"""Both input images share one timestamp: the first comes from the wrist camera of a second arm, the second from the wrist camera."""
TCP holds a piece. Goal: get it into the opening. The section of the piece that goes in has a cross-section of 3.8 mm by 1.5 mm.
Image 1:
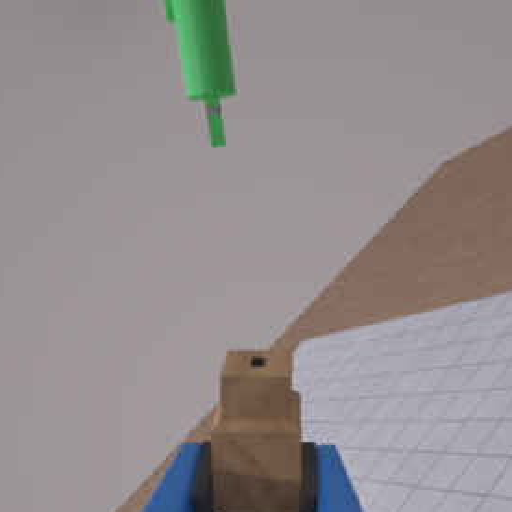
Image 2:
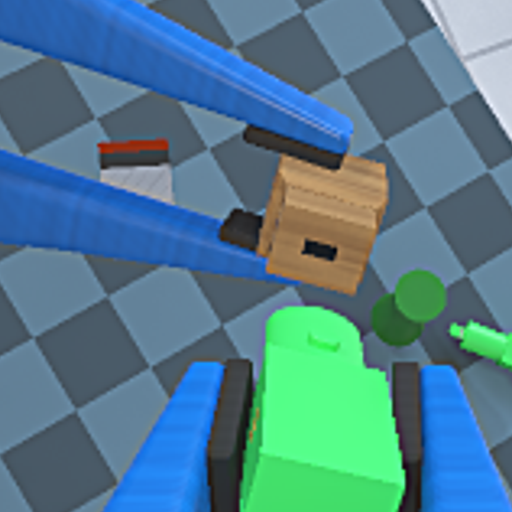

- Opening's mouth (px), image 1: (258, 362)
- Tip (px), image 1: (218, 146)
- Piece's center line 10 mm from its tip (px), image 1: (206, 57)
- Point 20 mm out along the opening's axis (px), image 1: (256, 223)
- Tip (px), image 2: (312, 316)
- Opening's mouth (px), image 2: (320, 250)
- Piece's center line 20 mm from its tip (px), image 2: (315, 390)
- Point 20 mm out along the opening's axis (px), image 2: (315, 316)
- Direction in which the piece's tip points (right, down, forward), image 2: [-0.05, -0.38, 0.92]
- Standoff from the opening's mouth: 3.0 cm
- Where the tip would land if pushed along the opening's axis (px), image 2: (319, 216)
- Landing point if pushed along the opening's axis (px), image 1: (226, 364)
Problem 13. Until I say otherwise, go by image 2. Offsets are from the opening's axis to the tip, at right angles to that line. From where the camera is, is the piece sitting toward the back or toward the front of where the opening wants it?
front
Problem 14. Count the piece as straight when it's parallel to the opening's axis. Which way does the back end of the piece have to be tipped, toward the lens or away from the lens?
Away from the lens
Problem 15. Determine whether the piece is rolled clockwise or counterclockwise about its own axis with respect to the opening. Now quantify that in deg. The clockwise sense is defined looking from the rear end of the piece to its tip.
0 degrees
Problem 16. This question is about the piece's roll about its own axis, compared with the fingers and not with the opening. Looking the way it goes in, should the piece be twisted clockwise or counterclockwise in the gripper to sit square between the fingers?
It should be twisted counterclockwise in the gripper.
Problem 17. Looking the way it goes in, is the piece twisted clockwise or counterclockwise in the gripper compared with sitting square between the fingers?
It's twisted clockwise in the gripper.
